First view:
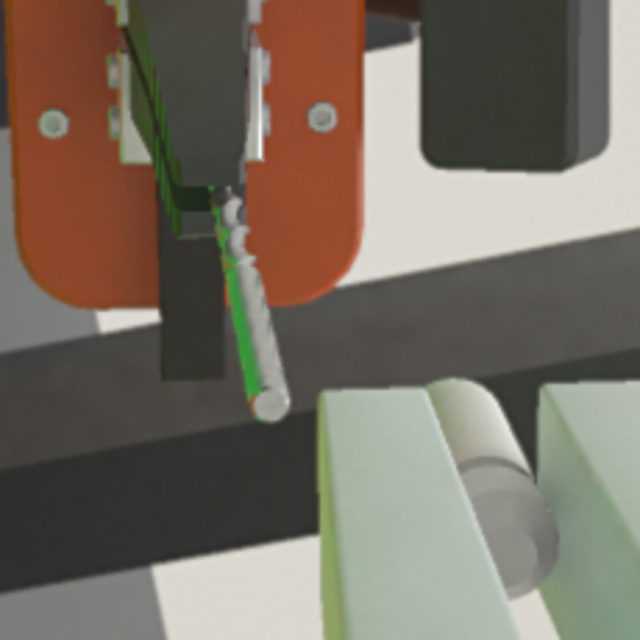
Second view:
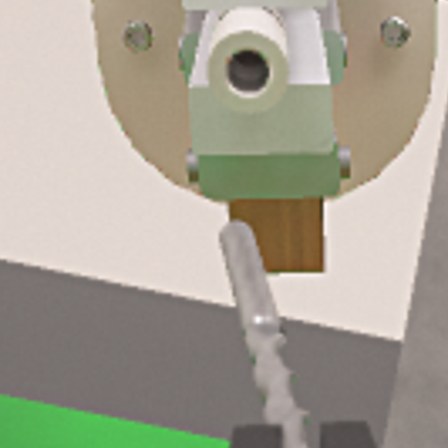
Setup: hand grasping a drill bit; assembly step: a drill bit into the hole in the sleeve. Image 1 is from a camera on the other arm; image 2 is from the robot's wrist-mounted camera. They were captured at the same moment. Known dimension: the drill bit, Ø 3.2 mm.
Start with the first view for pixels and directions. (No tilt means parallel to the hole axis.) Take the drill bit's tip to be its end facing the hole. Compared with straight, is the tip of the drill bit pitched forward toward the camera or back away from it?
The tip is pitched back away from the camera.
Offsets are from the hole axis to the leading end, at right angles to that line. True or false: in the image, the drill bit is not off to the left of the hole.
False
